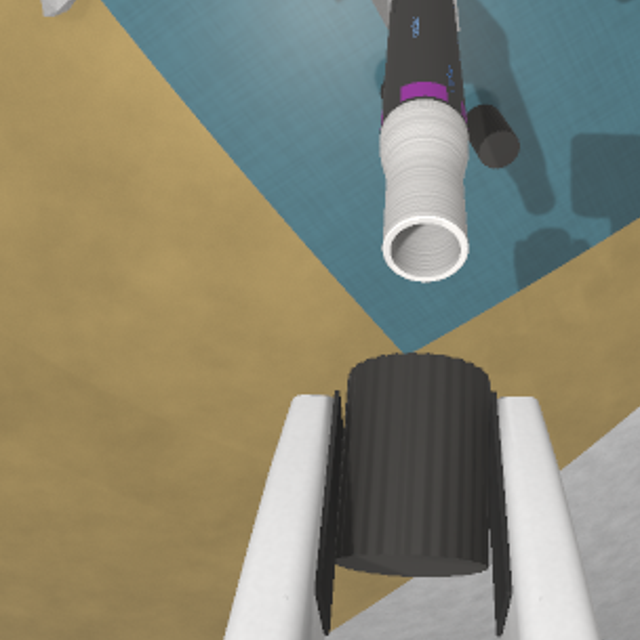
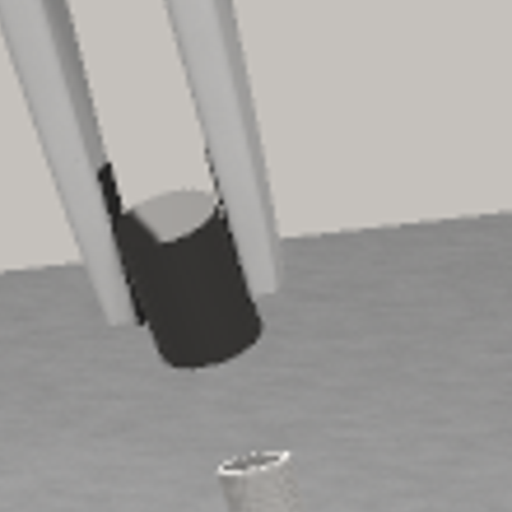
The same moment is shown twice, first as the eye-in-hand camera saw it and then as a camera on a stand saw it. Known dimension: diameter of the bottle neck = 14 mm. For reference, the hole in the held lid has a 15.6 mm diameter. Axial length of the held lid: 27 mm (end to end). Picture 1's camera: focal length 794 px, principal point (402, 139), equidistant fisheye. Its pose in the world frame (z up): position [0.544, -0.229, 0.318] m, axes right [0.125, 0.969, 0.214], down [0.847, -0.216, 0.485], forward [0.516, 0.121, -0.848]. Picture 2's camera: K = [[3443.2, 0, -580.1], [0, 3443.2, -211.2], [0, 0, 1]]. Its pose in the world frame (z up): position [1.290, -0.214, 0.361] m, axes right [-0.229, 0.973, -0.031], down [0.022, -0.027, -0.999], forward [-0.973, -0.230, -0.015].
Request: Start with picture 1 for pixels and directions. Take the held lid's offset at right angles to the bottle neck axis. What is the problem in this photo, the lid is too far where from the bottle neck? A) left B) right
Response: A

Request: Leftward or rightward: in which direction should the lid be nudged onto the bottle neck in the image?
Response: Rightward

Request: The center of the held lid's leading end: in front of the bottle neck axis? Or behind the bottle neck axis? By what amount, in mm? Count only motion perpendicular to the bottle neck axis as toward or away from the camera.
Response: behind, 3.7 mm

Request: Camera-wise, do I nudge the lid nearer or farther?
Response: nearer

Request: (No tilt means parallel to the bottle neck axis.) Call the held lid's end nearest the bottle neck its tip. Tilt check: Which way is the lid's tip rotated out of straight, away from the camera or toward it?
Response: The tip is rotated 19° toward the camera.

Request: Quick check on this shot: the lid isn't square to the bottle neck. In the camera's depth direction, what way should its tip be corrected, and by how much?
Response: Away from the camera, 19°
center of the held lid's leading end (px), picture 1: (419, 380)
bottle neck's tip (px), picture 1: (425, 251)
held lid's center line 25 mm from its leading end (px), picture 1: (411, 554)
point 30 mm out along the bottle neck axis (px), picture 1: (426, 392)
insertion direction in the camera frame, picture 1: [0.02, -0.52, 0.85]
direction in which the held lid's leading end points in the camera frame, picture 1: [0.05, -0.77, 0.63]
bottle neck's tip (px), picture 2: (253, 461)
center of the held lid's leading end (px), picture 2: (210, 339)
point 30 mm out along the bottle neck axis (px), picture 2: (211, 306)
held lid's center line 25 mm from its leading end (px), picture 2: (167, 225)
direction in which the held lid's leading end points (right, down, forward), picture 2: [0.38, 0.89, 0.26]
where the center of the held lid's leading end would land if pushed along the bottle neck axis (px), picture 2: (245, 467)
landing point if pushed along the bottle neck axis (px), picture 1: (419, 268)

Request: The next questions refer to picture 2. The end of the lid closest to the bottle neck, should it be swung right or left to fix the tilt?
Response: It should be swung left.

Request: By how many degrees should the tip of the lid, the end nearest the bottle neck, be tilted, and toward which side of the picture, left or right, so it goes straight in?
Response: 5° to the left

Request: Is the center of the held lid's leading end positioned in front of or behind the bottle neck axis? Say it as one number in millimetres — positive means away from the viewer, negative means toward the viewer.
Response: -3.5

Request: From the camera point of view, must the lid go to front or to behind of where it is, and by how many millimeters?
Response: To behind, 3.5 mm
